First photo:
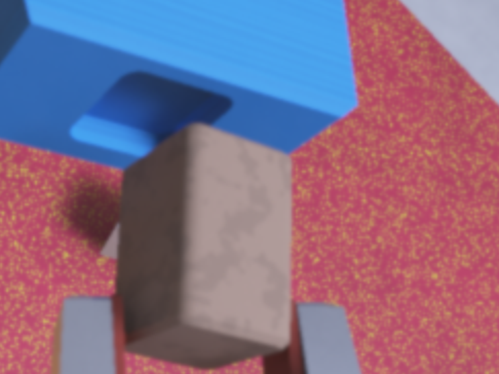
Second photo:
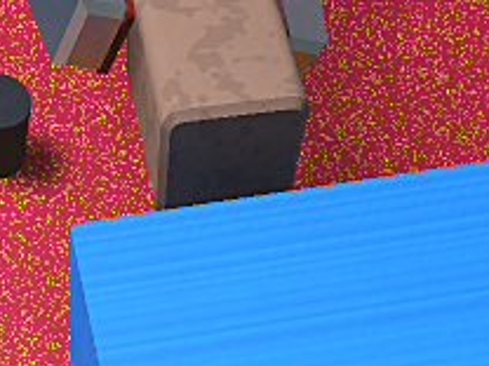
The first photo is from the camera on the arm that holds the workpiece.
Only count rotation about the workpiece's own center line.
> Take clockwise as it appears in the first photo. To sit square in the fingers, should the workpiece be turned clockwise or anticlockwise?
Anticlockwise
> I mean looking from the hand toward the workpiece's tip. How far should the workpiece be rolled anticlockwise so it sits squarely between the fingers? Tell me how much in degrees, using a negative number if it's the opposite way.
21.8
